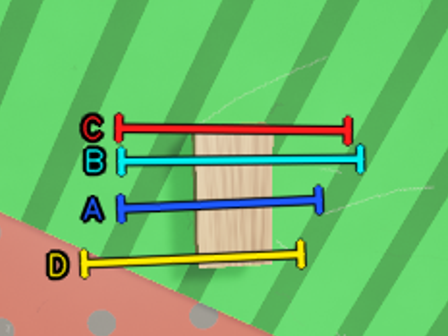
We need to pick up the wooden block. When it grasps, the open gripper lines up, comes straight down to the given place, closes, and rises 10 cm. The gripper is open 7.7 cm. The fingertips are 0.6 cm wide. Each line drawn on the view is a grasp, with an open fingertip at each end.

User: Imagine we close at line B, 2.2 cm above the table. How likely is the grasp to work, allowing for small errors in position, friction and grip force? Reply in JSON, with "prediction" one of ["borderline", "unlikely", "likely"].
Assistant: {"prediction": "unlikely"}
